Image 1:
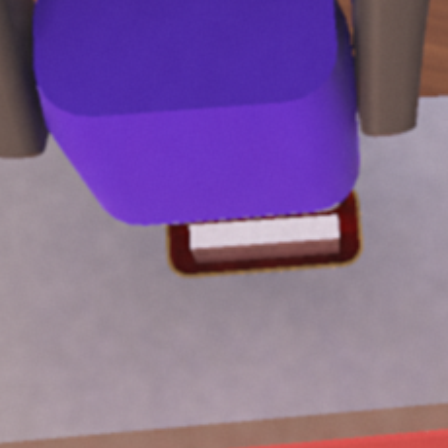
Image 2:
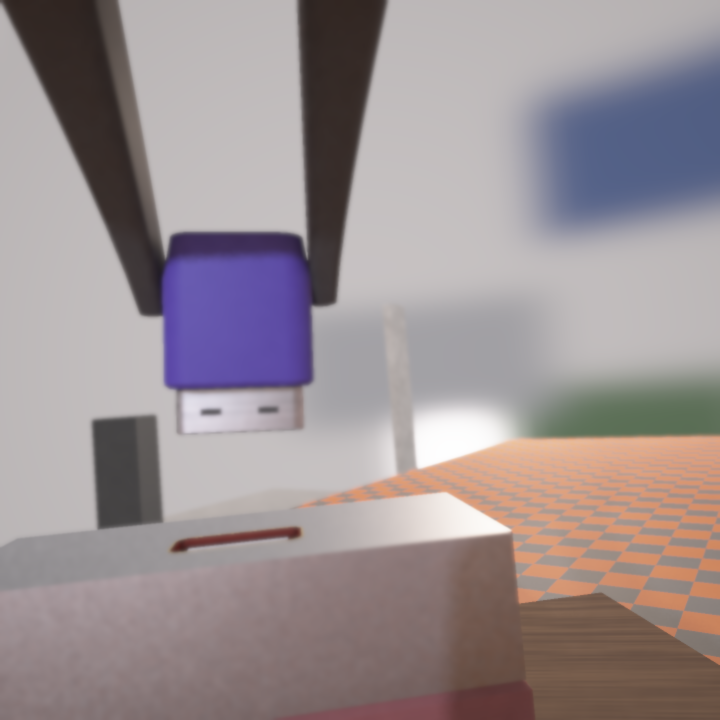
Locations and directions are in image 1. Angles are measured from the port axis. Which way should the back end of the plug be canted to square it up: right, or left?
It should be canted right.
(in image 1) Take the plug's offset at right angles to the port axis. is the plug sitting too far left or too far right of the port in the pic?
too far left
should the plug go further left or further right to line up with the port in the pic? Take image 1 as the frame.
further right
